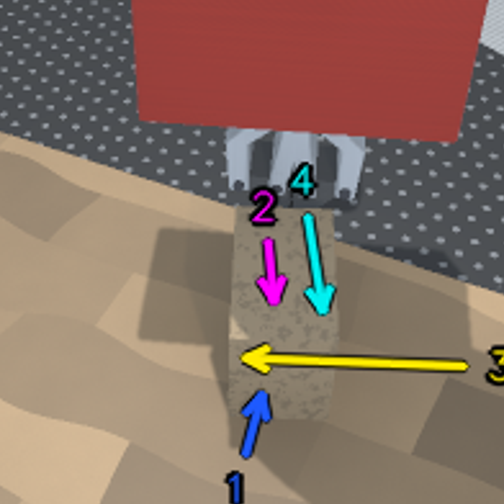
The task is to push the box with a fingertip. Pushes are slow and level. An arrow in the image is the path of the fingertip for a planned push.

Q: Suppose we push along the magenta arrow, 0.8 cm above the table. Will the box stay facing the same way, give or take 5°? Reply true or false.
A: true
